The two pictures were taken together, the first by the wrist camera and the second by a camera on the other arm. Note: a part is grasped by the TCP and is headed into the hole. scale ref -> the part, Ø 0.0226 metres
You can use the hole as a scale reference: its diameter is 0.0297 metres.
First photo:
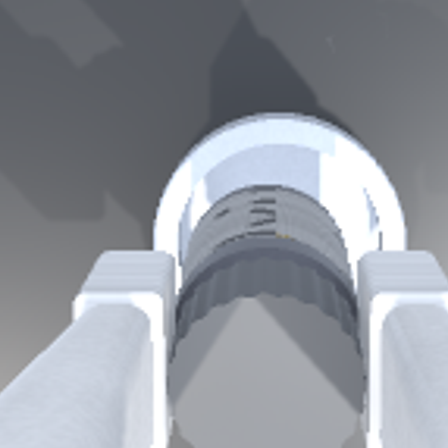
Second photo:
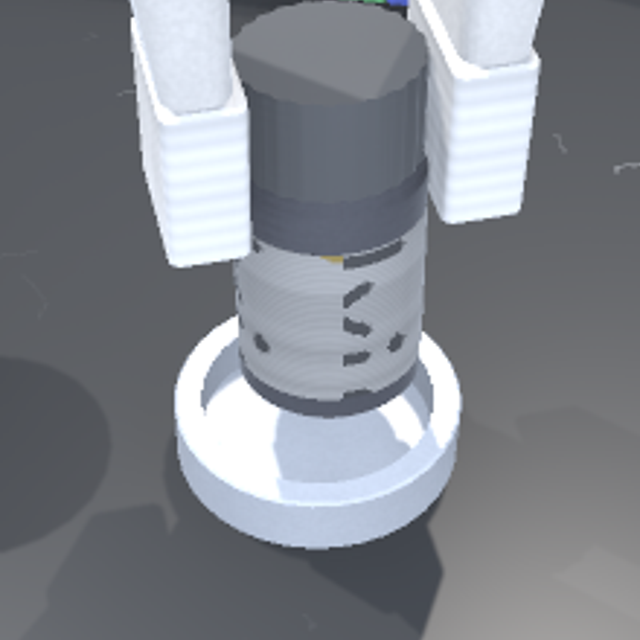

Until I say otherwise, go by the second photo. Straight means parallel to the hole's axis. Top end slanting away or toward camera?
away
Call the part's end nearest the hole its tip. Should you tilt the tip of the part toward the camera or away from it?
away
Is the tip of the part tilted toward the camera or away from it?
toward
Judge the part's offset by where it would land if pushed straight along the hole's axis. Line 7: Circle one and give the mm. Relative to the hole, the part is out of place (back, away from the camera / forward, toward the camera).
Back, away from the camera, 1.4 mm
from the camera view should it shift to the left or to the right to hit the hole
to the left
